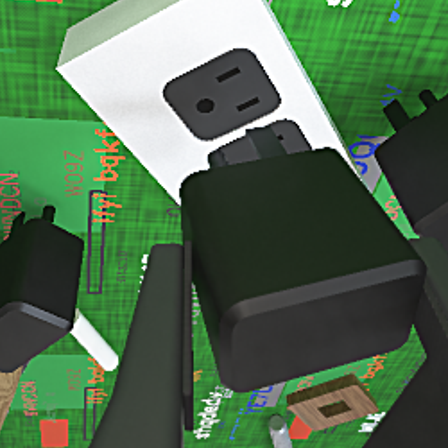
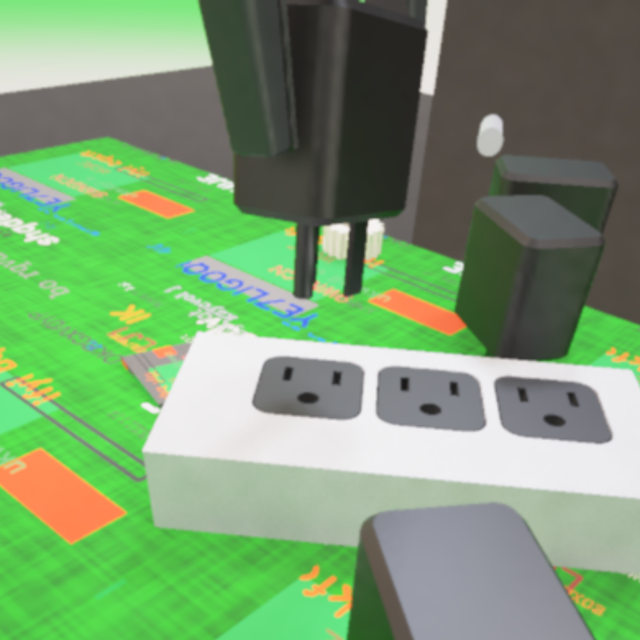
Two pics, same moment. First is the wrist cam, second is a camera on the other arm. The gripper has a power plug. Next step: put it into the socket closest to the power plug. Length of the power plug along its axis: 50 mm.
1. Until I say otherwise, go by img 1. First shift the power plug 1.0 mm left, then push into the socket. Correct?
Not yet. Swing the power plug's rear end 10.3° left and 3.1° to the far side, pivoting on its leading end. Roll it 28.8° counterclockwise, as seen from its rear end. Then make that move, and guide it straight in.
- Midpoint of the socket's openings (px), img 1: (222, 97)
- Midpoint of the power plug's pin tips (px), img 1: (237, 152)
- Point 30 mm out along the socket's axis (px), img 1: (237, 173)
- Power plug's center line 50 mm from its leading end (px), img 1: (327, 334)
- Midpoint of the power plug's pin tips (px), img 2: (317, 293)
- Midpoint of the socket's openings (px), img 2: (310, 385)
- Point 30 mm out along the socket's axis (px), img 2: (316, 262)
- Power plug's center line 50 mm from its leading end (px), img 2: (337, 8)
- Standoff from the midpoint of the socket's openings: 22.8 mm
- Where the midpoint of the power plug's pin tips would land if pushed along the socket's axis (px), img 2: (312, 384)
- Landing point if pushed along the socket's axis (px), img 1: (226, 97)
